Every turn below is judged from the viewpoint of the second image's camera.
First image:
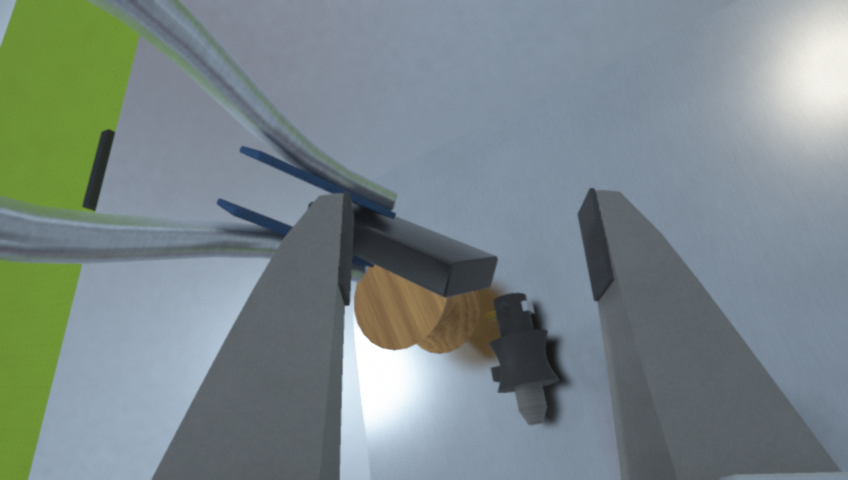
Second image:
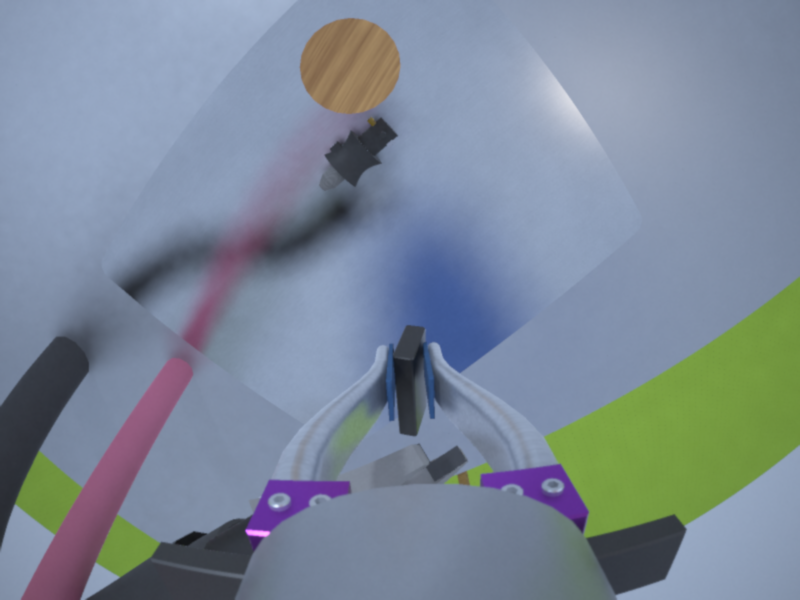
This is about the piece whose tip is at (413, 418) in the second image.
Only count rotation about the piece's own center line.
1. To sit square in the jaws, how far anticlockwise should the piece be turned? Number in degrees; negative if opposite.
+17
